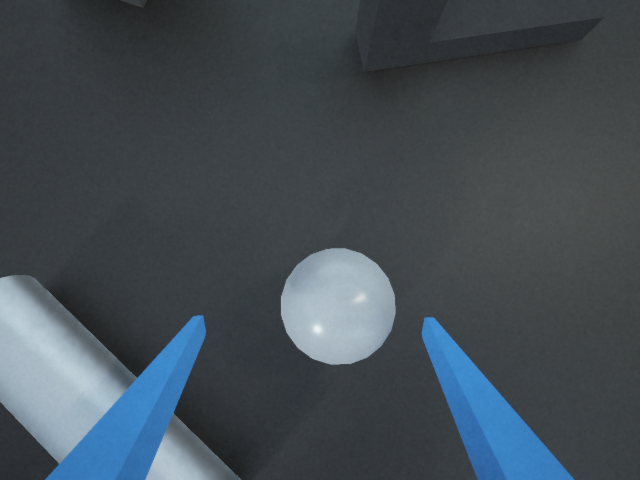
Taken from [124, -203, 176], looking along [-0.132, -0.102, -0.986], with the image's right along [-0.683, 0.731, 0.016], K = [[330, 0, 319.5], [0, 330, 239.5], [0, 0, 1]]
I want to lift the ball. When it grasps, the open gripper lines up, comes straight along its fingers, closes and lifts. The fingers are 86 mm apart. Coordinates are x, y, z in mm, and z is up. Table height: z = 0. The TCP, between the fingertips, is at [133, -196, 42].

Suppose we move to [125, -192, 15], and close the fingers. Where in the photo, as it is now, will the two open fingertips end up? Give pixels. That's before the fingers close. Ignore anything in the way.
[241, 312] and [421, 314]

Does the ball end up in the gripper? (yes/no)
yes

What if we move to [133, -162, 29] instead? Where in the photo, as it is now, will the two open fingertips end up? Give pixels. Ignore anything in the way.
[270, 377] and [473, 377]

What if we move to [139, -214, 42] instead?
[160, 302] and [377, 304]

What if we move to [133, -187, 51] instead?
[213, 343] and [449, 344]

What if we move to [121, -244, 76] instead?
[86, 195] and [363, 198]

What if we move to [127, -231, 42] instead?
[154, 252] and [366, 254]

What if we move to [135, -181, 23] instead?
[238, 346] and [431, 347]

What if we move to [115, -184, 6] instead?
[269, 306] and [439, 307]
